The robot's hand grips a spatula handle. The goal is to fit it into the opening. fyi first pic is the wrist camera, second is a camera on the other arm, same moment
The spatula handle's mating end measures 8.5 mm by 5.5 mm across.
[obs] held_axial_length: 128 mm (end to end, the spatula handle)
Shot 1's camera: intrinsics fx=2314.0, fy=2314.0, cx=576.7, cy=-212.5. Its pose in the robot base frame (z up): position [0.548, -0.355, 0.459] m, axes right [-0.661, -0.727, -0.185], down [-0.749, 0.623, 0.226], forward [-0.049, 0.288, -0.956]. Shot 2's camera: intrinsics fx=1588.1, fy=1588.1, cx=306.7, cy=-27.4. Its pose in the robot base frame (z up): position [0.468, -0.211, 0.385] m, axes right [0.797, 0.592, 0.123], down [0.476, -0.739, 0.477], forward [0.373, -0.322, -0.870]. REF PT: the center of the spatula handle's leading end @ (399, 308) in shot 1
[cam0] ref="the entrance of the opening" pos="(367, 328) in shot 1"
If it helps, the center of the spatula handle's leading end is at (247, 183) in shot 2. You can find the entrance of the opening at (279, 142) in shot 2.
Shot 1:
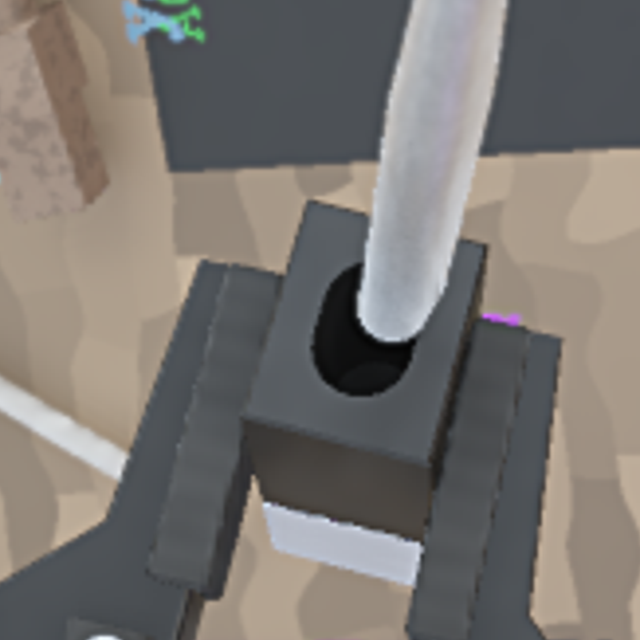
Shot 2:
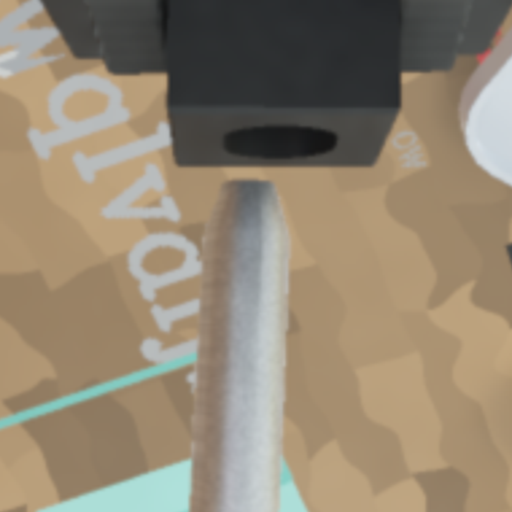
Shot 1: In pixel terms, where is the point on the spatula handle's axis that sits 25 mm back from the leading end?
(421, 196)
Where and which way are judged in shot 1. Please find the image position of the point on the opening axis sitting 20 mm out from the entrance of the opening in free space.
(365, 260)
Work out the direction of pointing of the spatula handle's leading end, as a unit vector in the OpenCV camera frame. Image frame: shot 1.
[-0.13, 0.52, 0.85]
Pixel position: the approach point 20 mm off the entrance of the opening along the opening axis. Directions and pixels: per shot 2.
(281, 425)
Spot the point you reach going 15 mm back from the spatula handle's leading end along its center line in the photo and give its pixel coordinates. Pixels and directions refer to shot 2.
(238, 393)
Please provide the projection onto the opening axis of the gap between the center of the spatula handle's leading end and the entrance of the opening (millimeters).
2.7 mm
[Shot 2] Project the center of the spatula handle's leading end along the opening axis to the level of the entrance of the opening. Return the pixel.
(248, 147)
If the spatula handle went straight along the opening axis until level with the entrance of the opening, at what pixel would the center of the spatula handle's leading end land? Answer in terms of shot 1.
(399, 317)
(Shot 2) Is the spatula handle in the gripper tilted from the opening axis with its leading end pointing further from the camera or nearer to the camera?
nearer
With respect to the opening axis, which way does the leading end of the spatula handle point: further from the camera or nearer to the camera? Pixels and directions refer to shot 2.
nearer
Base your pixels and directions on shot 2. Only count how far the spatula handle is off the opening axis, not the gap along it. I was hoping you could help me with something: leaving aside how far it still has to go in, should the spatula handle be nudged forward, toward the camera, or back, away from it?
forward
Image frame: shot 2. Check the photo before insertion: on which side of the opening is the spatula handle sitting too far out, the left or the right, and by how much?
The left, 2.3 mm
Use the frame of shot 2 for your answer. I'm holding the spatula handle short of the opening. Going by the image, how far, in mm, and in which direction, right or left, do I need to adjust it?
2.3 mm, right
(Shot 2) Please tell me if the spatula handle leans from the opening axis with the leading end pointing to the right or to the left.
right
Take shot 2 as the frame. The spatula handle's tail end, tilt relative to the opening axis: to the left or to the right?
left
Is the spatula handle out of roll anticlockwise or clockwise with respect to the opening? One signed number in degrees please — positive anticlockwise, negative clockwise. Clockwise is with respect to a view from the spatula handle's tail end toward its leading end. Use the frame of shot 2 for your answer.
-16
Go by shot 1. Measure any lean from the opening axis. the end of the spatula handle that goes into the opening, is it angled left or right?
left
